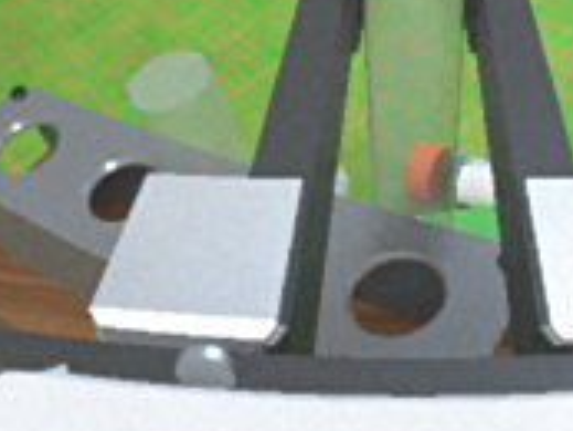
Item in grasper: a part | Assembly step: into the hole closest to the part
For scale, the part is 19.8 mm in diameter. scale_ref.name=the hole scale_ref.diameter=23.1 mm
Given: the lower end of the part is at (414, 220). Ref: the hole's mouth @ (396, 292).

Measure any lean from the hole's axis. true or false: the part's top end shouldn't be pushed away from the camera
false

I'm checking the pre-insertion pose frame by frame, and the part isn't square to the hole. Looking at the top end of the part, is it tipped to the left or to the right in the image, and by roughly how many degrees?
To the right, about 8°

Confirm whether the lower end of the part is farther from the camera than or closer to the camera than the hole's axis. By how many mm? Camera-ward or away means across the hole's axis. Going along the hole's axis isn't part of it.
17.7 mm farther

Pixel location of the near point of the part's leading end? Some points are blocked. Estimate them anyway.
(422, 249)

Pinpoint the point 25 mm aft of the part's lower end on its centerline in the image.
(414, 161)

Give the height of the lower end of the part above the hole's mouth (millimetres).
3.1

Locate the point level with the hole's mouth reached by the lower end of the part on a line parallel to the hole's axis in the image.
(416, 227)

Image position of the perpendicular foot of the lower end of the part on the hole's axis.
(393, 285)

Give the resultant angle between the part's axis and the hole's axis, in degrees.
12
